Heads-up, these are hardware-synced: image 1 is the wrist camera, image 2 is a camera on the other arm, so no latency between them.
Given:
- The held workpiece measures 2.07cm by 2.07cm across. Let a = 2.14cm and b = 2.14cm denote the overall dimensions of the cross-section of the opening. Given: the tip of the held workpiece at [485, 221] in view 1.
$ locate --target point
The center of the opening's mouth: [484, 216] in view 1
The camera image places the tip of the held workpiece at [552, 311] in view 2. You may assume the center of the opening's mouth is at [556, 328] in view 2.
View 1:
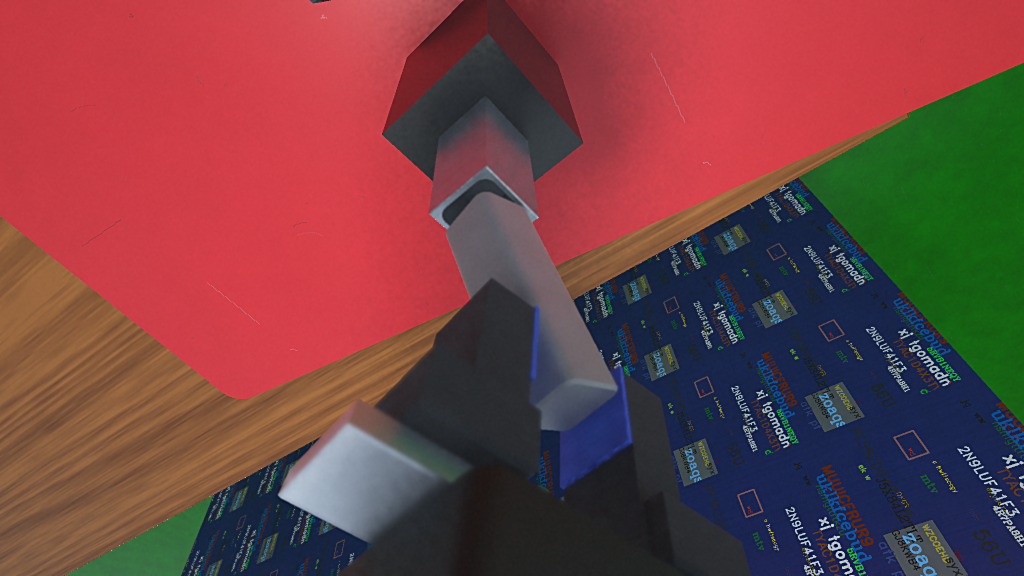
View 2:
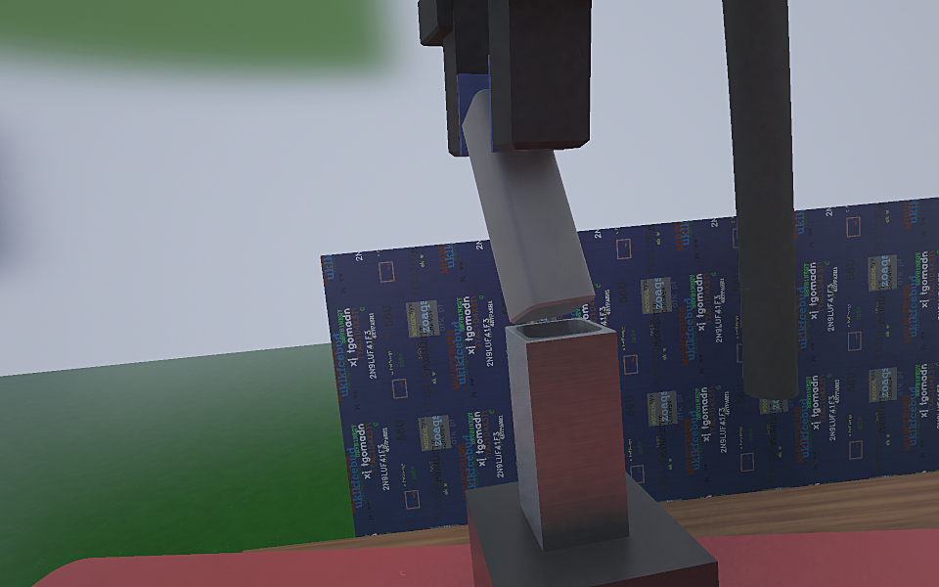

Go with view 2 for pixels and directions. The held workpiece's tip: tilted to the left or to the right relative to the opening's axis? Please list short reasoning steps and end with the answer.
Tip at [552, 311]
50 mm back along its center line: [510, 157]
If it were straight, that would be at [538, 133]
The difference has a component of 30.9 px to the left
At about 3.45 px/mm, that's 30.9 / 3.45 = 9.0 mm
Its tail end leans asin(9.0 / 50) = 10° that way, so its tip points to the right
Answer: Right
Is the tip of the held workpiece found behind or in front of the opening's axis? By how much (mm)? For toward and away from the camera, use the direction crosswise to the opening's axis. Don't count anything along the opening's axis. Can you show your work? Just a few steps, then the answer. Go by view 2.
View 2: tip at [552, 311], opening at [556, 328]
View 1: tip at [485, 221], opening at [484, 216]
Let g be the gap along the axis, d the offset away from view 2's camera, and s the offset to the right in view 2
s ≈ -1.0 mm
In view 2 it looks 4.7 mm out along the axis: 0.98 g + 0.19 d = 4.7
In view 1 it looks 1.5 mm out along the axis: 0.52 g + 0.77 d + 0.36 s = 1.5
Solving: g = 5.0 mm, d = -0.9 mm
Answer: 0.9 mm in front
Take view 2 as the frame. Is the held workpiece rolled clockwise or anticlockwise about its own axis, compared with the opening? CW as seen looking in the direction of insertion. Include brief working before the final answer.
Across its tip, its midline runs from [521, 316] to [580, 307]
Matched to the opening, that would run from [520, 318] to [583, 305]
So it's rolled about 10° anticlockwise
Answer: Anticlockwise
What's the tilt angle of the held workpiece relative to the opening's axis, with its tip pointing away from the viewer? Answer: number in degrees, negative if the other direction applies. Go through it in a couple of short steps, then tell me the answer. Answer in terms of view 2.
If it were straight, the held workpiece would be seen about 81° from end-on
It's seen about 99° from end-on
Its tail end leans 99 - 81 = 18° away from the viewer, so its tip points toward the viewer
Answer: -18
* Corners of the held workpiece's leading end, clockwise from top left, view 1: [481, 189], [525, 209], [489, 249], [444, 233]
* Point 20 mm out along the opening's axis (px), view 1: [484, 252]
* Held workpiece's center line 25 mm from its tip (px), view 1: [511, 280]
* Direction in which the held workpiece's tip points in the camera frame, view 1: [-0.32, -0.73, 0.60]
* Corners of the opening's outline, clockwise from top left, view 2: [512, 326], [578, 318], [607, 329], [530, 339]
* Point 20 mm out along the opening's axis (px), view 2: [551, 259]
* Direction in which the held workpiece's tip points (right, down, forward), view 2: [0.22, 0.95, -0.23]
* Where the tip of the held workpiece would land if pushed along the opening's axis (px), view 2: [553, 329]
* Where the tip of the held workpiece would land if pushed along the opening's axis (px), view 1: [485, 212]
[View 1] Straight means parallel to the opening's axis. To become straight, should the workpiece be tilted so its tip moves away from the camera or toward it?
It should be tilted so its tip moves away from the camera.
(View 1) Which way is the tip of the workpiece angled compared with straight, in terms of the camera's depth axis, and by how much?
Toward the camera, 13°
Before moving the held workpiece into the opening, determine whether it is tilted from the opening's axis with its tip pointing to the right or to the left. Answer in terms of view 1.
Left
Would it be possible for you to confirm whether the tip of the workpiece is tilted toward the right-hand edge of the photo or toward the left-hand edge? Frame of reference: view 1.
It is tilted toward the left-hand edge.
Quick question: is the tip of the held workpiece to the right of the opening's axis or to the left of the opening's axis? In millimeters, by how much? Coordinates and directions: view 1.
0.5 mm right
